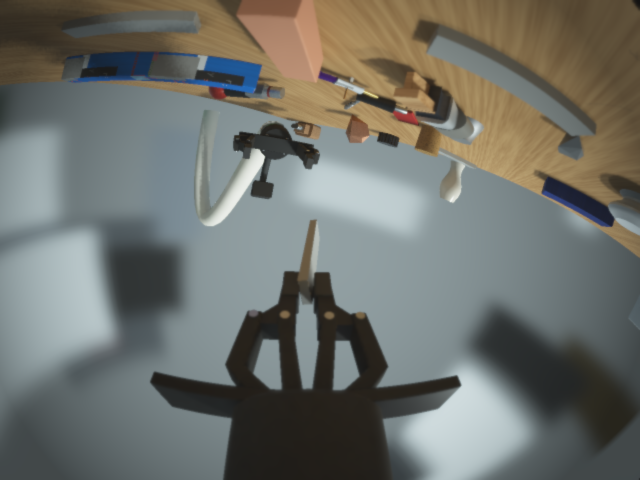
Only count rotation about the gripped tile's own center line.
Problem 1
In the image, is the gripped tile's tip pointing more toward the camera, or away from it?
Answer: away
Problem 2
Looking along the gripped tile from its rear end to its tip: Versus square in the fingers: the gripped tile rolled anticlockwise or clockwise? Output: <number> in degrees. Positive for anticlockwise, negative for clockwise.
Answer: 10
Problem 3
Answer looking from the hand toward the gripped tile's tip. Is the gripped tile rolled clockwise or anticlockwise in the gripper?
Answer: anticlockwise
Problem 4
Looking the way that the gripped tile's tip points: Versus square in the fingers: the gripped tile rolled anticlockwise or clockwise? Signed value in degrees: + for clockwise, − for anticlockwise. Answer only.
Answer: -10
